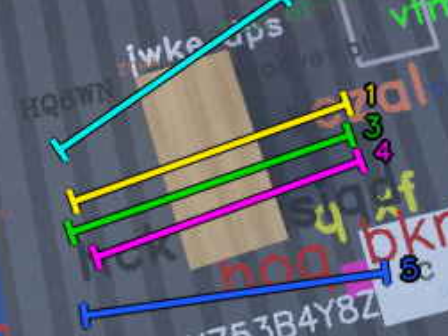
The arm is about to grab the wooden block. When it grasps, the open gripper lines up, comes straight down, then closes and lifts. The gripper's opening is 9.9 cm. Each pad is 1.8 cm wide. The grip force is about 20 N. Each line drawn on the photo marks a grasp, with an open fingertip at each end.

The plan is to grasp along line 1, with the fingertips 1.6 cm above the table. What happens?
It's held firmly, and lifts cleanly.
